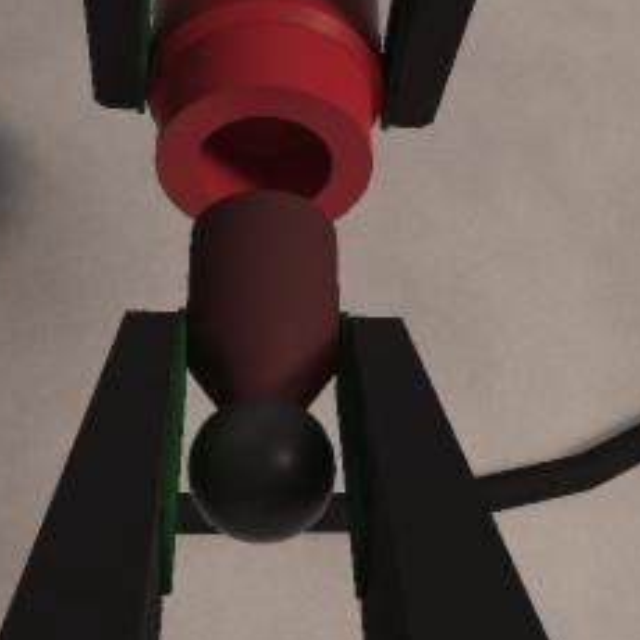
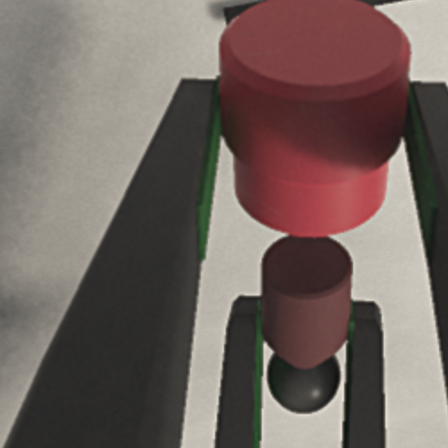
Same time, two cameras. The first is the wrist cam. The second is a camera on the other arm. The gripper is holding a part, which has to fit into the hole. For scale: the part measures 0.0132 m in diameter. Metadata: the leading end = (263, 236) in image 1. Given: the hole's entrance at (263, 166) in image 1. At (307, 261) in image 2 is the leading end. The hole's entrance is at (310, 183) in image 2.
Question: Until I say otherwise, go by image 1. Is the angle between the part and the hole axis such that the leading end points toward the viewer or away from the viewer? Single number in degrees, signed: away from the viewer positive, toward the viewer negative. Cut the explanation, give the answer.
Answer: 0
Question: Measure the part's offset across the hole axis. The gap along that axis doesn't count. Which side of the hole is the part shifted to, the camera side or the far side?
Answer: The camera side, 3.2 mm.
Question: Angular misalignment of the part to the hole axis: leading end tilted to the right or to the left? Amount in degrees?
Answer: 0 degrees
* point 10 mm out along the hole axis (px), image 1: (262, 243)
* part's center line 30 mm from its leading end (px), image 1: (261, 526)
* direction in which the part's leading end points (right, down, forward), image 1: [0.01, -0.77, 0.64]
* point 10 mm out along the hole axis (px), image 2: (308, 236)
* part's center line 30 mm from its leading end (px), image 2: (303, 395)
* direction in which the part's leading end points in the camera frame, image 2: [0.02, -0.83, -0.56]
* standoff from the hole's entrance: 12.0 mm
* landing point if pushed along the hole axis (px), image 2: (309, 198)
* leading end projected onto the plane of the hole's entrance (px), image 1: (264, 142)
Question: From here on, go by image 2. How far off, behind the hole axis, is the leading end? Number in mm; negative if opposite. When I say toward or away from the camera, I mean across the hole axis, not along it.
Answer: -3.2
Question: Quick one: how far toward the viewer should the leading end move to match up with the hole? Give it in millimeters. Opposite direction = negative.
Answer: -3.2
